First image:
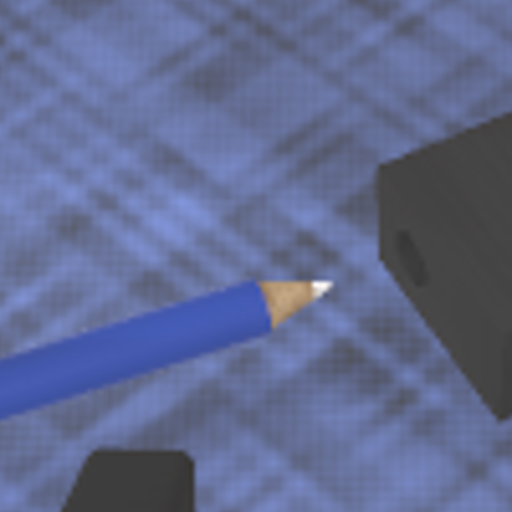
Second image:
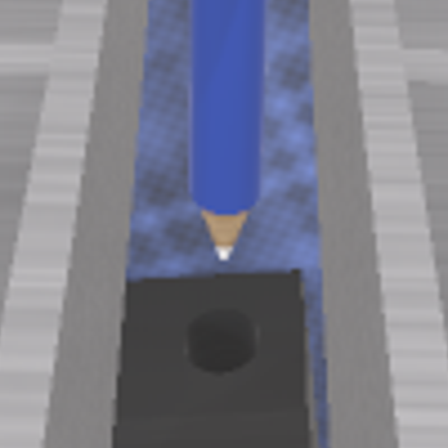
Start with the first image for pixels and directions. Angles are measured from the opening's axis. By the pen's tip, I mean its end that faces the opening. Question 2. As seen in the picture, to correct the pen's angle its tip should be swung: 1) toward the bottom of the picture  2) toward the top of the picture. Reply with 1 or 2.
2
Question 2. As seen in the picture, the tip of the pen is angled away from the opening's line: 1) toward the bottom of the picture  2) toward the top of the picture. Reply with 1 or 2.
1
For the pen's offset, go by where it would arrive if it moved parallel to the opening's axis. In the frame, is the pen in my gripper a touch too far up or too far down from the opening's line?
up
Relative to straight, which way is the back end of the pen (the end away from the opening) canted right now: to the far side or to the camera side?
Far side
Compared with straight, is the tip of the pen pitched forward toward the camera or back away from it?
The tip is pitched forward toward the camera.
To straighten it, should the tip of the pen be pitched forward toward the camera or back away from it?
The tip should be pitched back away from the camera.
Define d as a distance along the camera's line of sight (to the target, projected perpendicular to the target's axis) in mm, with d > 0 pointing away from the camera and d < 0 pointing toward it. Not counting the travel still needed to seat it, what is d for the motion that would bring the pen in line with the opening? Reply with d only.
-1
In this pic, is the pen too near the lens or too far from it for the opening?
Too far
